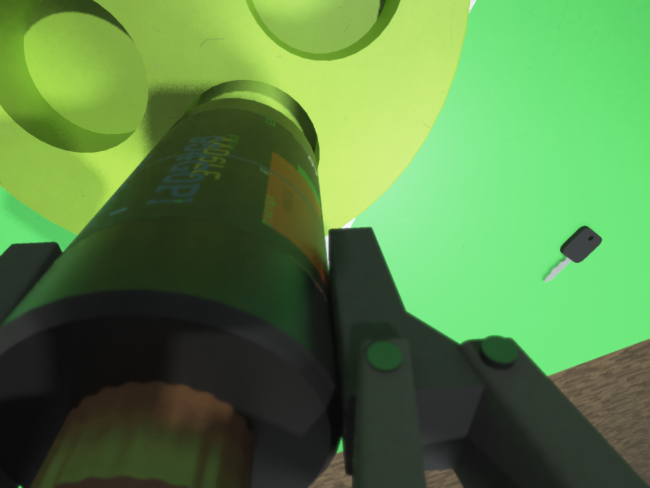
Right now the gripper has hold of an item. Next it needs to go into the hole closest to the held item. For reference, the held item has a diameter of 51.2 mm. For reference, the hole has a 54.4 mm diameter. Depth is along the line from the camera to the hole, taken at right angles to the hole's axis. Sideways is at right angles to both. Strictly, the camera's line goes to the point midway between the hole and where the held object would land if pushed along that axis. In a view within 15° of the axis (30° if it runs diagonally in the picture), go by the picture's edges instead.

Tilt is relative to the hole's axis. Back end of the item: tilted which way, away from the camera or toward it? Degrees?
Away from the camera, 2°
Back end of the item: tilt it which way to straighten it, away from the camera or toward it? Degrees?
Toward the camera, 2°
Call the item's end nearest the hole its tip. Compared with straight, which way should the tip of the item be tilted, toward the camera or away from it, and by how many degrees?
Away from the camera, 2°
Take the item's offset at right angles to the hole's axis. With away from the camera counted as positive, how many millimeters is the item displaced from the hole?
-0.6 mm
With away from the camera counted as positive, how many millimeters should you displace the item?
0.6 mm
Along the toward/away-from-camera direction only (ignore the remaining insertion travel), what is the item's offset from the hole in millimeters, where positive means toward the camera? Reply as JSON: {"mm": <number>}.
{"mm": 0.6}
